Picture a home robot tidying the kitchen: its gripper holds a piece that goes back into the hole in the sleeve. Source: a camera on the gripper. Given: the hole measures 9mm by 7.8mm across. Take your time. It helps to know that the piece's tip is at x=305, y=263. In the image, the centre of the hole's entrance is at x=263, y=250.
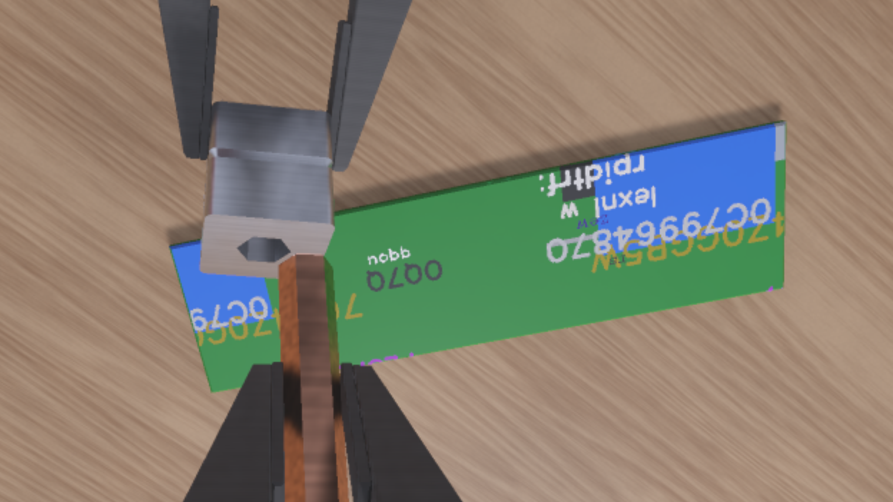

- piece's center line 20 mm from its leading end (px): x=311, y=393
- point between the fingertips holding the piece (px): x=311, y=378
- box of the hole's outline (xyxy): [237, 236, 290, 262]
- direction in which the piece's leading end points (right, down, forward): [-0.03, -0.88, 0.48]
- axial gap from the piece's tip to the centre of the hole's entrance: 8 mm
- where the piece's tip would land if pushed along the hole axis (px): x=304, y=219
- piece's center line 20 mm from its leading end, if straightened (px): x=307, y=393
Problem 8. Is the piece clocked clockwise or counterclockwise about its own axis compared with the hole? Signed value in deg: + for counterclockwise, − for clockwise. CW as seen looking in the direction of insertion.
1
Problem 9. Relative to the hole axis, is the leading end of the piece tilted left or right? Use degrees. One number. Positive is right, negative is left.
-2
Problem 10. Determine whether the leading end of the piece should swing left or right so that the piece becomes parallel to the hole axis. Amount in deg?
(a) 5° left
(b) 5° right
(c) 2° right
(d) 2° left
c
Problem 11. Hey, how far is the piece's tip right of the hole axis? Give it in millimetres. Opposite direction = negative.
6
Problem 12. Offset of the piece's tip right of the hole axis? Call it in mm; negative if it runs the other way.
6
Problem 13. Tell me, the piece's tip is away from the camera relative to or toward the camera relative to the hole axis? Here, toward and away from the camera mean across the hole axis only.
toward
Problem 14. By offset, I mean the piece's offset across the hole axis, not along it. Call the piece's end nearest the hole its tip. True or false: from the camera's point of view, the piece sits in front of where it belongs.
True
